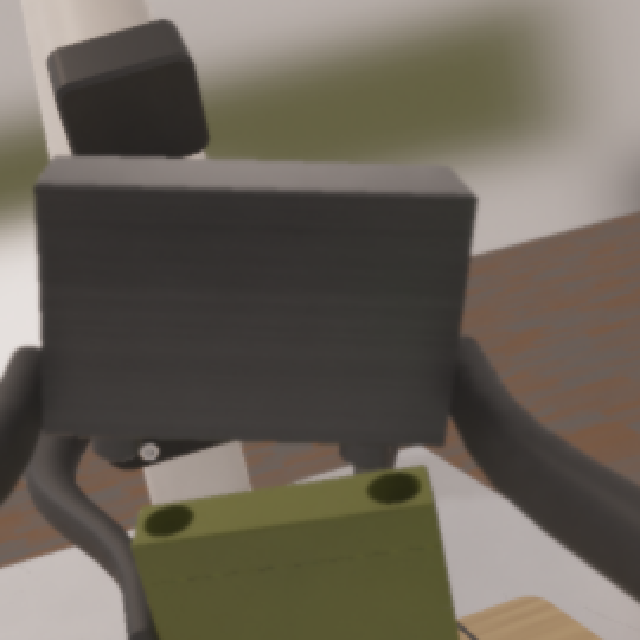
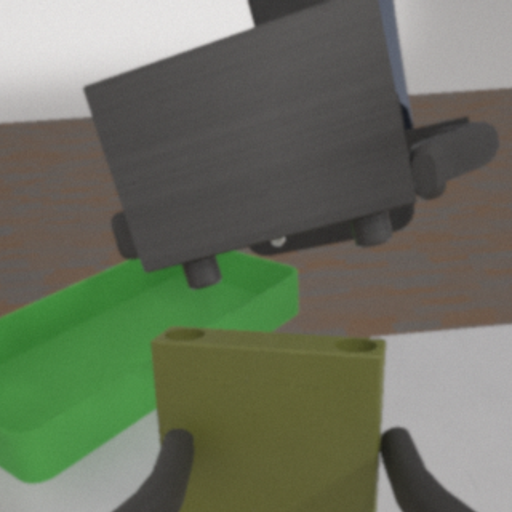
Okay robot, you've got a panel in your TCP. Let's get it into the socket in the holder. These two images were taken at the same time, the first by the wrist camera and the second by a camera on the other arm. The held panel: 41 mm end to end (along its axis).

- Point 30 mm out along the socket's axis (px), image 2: [265, 181]
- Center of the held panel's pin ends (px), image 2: [287, 265]

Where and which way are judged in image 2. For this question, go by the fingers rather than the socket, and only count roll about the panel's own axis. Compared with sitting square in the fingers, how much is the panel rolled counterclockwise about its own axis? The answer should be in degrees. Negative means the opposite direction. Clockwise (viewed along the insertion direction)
0
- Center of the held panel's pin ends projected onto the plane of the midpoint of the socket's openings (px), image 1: [260, 533]
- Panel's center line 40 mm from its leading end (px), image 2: [230, 47]
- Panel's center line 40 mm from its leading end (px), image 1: [252, 179]
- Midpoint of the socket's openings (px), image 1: [278, 504]

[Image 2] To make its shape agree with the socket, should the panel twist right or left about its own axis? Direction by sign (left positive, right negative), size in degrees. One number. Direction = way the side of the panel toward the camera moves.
4

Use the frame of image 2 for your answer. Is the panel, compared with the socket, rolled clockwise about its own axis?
No

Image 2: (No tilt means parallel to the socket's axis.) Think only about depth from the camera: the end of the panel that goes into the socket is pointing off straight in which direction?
Toward the camera

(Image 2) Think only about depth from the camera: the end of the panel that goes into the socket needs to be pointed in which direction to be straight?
Away from the camera
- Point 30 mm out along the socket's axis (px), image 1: [235, 327]
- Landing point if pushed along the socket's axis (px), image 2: [288, 330]

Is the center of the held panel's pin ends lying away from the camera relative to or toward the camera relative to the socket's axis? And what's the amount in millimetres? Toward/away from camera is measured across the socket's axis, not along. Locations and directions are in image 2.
Away, 5.7 mm

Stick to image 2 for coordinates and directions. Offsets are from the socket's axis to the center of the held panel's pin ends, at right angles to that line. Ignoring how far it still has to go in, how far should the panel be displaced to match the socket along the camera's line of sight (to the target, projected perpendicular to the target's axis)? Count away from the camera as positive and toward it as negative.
-5.7 mm
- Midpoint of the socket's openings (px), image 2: [267, 339]
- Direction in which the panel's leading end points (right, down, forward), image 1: [-0.02, 0.93, 0.37]
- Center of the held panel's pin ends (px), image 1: [240, 453]

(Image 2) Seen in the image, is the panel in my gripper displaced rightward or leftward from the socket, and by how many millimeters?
Rightward, 4.1 mm

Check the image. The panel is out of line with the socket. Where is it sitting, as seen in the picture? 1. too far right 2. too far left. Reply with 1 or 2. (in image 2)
1
